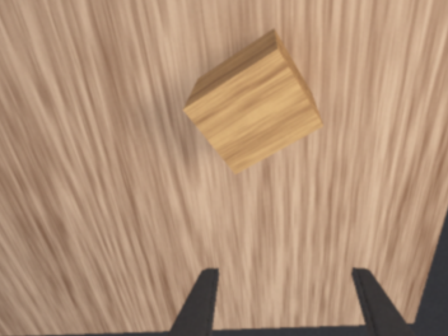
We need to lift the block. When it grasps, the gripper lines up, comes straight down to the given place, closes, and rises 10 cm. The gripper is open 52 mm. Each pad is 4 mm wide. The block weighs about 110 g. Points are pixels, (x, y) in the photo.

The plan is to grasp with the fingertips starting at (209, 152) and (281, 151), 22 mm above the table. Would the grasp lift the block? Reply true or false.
false
